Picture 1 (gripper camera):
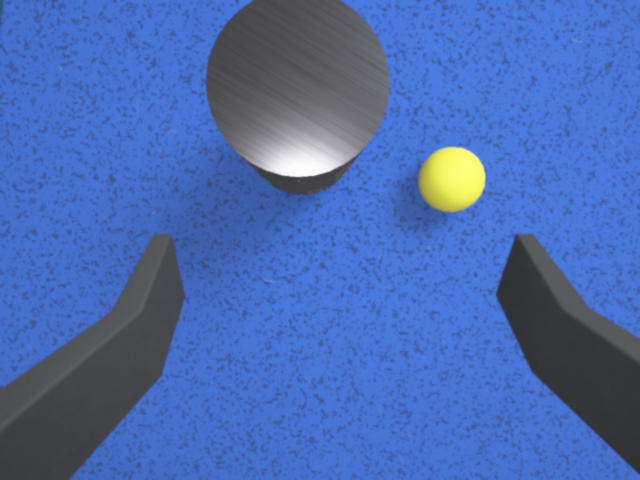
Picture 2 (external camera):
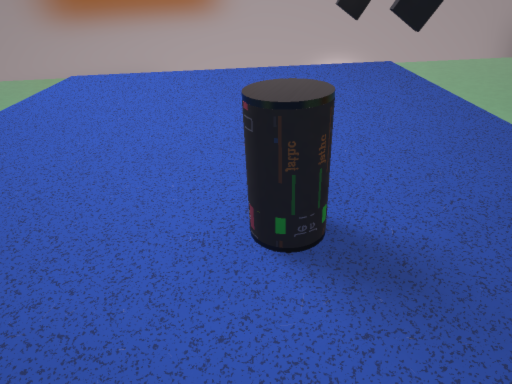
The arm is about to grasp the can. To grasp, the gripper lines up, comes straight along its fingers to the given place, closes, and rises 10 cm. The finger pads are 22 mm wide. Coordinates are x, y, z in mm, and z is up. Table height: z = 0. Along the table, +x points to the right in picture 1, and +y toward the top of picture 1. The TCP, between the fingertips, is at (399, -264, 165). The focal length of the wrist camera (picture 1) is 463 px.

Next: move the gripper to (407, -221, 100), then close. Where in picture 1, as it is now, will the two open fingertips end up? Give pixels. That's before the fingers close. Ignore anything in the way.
(241, 146) and (459, 147)

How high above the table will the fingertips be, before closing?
100 mm

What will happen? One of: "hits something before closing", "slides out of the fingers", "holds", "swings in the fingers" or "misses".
hits something before closing

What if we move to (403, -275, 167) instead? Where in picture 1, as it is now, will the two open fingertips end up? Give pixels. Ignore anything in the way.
(190, 309) and (522, 307)

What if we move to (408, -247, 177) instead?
(198, 201) and (562, 201)
